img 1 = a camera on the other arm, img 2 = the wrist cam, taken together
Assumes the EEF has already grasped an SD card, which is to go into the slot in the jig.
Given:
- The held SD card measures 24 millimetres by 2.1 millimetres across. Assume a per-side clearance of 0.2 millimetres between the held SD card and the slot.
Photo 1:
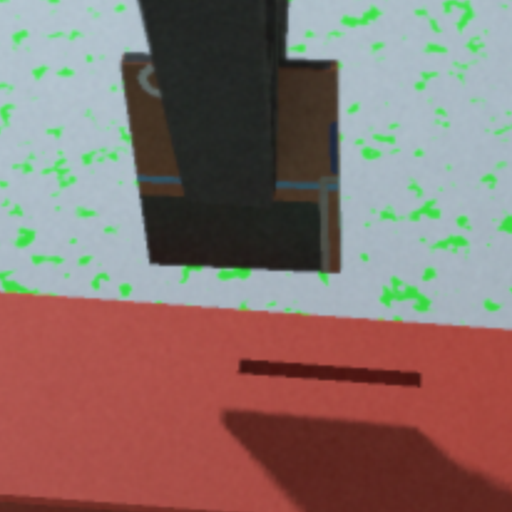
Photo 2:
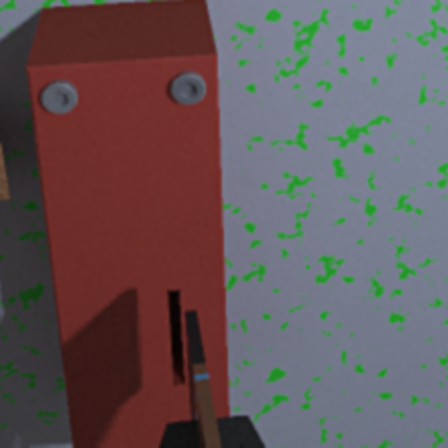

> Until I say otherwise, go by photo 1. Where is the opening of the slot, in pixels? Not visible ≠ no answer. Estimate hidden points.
(329, 373)

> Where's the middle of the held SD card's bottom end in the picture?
(245, 264)

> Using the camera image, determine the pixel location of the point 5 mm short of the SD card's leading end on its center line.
(243, 235)

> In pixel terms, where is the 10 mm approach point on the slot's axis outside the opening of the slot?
(331, 326)

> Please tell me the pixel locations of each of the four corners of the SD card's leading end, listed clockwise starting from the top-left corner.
(152, 254), (341, 262), (340, 274), (149, 265)

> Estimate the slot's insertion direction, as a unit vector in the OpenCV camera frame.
[-0.03, 0.63, 0.78]

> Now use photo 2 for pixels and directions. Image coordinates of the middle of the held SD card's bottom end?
(193, 365)

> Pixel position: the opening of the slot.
(176, 338)

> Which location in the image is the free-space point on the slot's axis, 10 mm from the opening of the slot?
(178, 379)

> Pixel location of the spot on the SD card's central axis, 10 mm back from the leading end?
(200, 412)

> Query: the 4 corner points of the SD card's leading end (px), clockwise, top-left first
(184, 310), (196, 308), (202, 418), (190, 420)

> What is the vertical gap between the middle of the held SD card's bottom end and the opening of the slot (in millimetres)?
18 mm

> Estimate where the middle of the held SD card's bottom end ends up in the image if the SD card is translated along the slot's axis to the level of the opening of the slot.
(187, 293)

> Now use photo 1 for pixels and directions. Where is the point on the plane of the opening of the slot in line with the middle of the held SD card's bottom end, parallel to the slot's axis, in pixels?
(248, 350)

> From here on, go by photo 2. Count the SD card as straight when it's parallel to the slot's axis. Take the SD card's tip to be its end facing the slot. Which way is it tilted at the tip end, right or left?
left

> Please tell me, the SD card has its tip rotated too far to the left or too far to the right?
Too far to the left.

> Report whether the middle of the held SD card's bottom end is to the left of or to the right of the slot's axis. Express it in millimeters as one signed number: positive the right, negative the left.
+3

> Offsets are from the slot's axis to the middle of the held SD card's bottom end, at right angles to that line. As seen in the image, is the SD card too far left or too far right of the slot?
Too far right

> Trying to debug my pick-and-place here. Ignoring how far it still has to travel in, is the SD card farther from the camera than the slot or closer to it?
Closer

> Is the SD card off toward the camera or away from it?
toward

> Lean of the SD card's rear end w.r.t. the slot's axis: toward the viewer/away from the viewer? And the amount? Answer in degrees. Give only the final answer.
toward, 2°

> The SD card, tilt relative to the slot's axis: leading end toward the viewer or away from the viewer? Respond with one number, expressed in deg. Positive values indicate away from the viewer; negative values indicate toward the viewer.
+2
